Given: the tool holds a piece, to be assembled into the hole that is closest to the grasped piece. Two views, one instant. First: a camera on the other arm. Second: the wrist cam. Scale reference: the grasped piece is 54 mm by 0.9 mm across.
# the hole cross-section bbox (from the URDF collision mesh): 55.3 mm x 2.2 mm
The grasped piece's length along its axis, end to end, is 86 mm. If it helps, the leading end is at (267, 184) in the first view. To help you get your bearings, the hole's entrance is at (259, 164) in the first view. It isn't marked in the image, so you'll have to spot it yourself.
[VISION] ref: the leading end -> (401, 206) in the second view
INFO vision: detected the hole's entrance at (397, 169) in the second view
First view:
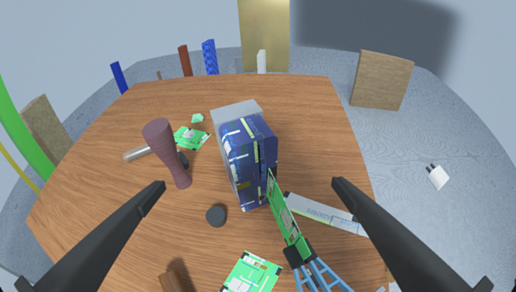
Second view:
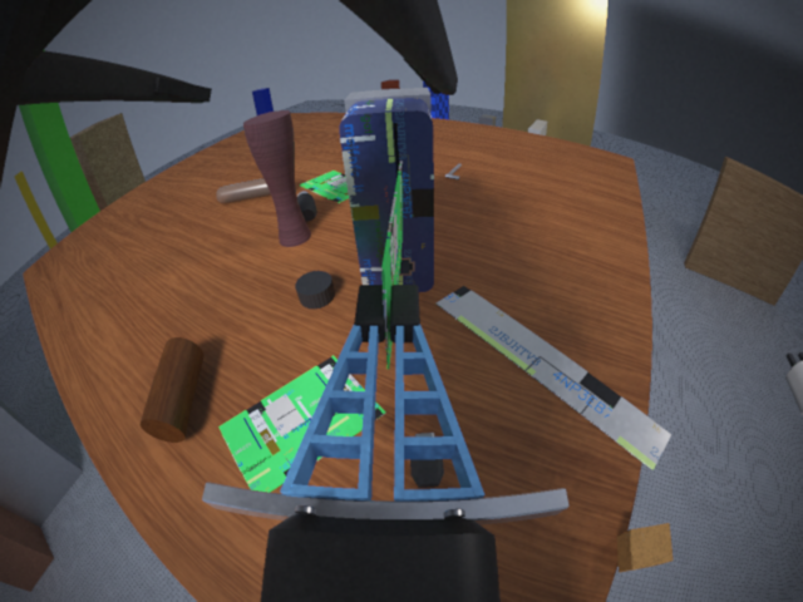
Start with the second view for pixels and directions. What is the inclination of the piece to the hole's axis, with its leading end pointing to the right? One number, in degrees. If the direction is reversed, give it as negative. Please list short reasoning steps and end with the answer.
Leading end at (401, 206)
50 mm back along its center line: (393, 264)
If it were straight, that would be at (401, 261)
The difference has a component of 7.4 px to the left
At about 2.32 px/mm, that's 7.4 / 2.32 = 3.2 mm
Its rear end leans asin(3.2 / 50) = 4° that way, so its leading end points to the right
Final answer: 4
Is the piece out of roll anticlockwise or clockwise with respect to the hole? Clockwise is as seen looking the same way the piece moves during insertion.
Clockwise
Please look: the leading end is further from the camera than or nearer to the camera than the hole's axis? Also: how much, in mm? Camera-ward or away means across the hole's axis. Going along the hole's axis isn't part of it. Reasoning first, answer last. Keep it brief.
The second view: leading end at (401, 206), hole at (397, 169)
The first view: leading end at (267, 184), hole at (259, 164)
Let g be the gap along the axis, d the offset away from the second view's camera, and s the offset to the right in the second view
s ≈ 2.2 mm
In the second view it looks 20.2 mm out along the axis: 0.38 g + 0.93 d - 0.01 s = 20.2
In the first view it looks 22.0 mm out along the axis: 0.8 g + 0.57 d + 0.2 s = 22.0
Solving: g = 16.2 mm, d = 15.1 mm
Final answer: 15.1 mm further
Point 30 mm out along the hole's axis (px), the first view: (272, 186)
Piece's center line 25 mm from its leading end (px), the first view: (276, 204)
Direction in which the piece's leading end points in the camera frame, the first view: [-0.32, -0.65, 0.69]
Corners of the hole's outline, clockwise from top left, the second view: (392, 123), (396, 123), (402, 211), (398, 212)
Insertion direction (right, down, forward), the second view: [0.00, -0.69, 0.73]
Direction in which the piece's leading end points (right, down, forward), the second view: [0.06, -0.70, 0.71]
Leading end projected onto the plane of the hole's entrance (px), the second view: (401, 194)
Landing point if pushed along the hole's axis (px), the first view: (261, 173)
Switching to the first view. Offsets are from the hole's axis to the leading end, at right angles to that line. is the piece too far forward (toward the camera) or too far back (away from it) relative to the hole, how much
too far back, 15.2 mm
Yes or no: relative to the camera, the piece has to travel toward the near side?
Yes
